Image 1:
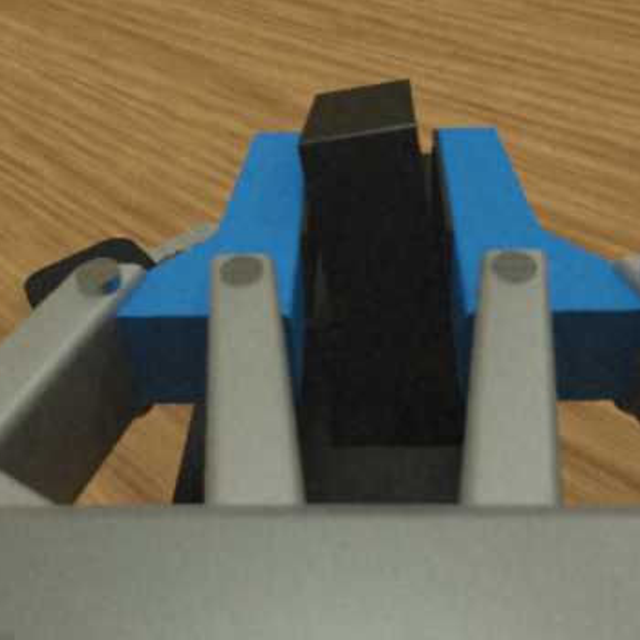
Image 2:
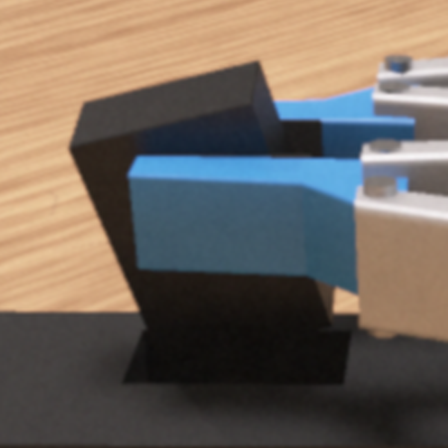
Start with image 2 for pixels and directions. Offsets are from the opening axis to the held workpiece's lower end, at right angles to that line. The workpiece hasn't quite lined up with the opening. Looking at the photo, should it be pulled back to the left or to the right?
It should be pulled back to the left.

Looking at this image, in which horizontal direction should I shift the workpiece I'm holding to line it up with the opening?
To the left.

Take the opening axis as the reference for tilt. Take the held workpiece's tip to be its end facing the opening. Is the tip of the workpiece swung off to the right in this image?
Yes.

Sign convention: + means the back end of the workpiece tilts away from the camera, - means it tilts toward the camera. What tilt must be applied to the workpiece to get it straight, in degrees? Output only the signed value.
+7
